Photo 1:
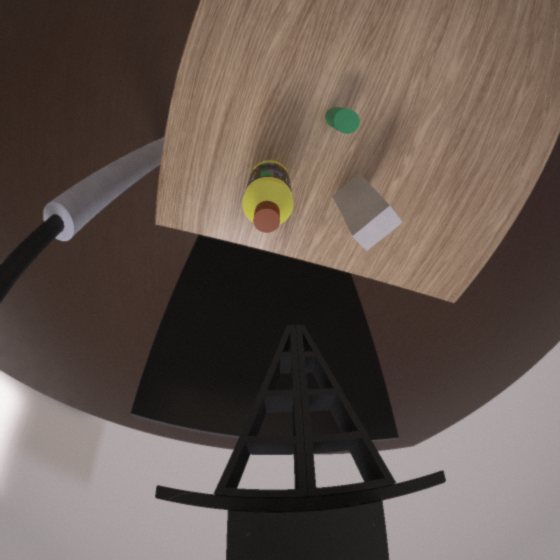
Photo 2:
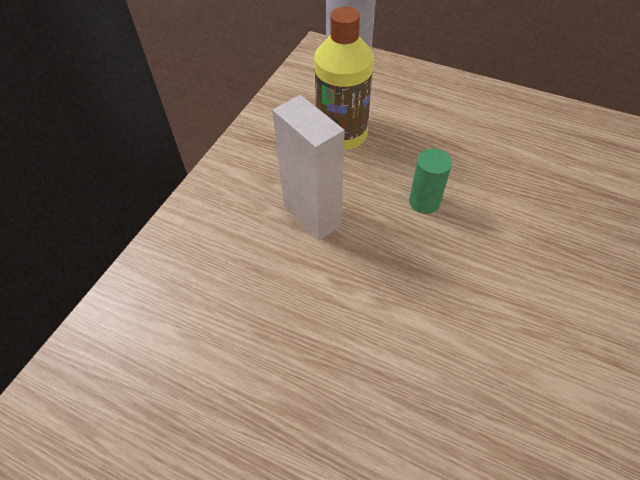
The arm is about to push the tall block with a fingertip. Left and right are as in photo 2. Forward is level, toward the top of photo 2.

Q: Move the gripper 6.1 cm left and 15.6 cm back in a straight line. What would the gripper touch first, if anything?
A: Nothing
